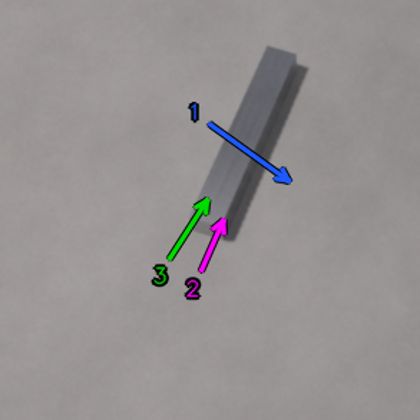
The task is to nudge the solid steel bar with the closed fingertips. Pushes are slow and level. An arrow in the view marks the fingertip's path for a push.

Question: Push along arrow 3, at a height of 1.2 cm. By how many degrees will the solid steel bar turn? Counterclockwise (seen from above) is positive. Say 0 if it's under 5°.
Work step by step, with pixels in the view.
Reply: The push goes from (169, 258) to (207, 200).
In the view, it goes mostly up.
The center of mass is at (246, 140).
The push's line passes through the center of mass.
Pushing up, through the center of mass, slides it with almost no turn.
Answer: 0
